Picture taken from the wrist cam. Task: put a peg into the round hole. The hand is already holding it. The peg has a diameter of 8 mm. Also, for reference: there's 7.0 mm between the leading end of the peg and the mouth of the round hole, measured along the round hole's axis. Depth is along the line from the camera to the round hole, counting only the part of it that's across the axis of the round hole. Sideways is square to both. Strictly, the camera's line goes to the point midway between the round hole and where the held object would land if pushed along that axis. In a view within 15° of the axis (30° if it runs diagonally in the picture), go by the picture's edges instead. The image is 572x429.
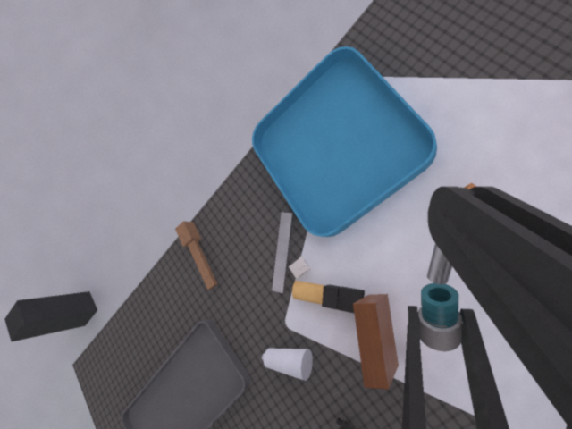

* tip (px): [437, 278]
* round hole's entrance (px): [439, 294]
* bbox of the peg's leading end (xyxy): [426, 272, 448, 284]
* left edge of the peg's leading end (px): [426, 275]
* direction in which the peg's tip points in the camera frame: [0.00, 0.89, 0.45]
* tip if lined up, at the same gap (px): [439, 280]
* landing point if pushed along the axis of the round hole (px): [437, 291]

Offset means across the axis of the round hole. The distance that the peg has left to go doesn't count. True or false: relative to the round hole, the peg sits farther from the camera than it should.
True

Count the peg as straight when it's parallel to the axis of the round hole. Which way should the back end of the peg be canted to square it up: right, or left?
It should be canted left.

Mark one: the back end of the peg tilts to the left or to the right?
right
